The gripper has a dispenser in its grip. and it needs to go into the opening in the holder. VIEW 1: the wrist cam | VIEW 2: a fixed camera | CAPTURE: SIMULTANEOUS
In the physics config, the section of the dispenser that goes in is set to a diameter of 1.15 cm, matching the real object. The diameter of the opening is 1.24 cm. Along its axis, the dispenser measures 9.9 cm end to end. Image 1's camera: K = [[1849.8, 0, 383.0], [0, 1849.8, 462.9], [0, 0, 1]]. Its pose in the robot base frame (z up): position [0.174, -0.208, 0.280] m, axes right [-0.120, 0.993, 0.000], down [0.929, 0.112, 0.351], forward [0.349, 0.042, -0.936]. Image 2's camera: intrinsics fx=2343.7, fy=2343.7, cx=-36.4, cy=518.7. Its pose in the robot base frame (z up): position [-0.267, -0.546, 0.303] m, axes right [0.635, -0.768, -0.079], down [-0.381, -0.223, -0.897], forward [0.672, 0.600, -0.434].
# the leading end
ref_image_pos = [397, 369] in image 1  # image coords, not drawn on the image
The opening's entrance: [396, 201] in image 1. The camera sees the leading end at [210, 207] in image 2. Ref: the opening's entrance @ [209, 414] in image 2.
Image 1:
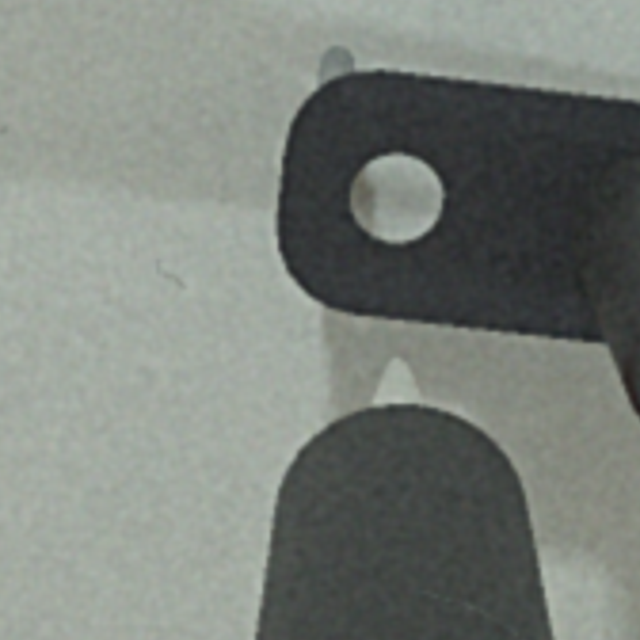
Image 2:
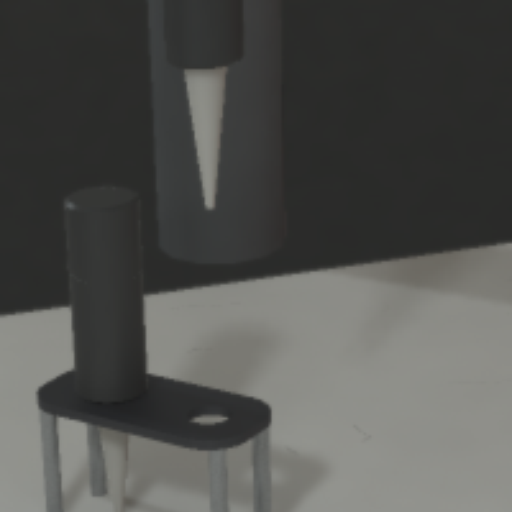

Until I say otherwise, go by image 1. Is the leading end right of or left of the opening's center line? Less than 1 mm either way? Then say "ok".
ok
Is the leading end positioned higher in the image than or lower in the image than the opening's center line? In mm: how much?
lower, 4.3 mm
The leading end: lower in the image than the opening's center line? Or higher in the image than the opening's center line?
lower
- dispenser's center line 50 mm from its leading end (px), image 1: [402, 567]
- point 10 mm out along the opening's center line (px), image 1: [397, 218]
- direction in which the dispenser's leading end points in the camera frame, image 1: [0.00, -0.35, 0.94]
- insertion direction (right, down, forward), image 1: [0.00, -0.35, 0.94]
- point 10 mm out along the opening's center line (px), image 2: [207, 381]
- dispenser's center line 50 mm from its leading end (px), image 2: [203, 23]
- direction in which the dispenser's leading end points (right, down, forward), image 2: [0.08, 0.90, 0.43]
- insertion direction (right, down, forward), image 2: [0.08, 0.90, 0.43]
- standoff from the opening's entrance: 59.1 mm
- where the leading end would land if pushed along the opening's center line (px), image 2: [217, 409]
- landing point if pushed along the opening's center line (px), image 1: [394, 233]
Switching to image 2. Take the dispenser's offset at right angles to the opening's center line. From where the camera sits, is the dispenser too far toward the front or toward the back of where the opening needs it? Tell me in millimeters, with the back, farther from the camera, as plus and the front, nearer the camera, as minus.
+3.6 mm
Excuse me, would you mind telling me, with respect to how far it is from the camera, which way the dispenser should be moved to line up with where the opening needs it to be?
Nearer the camera
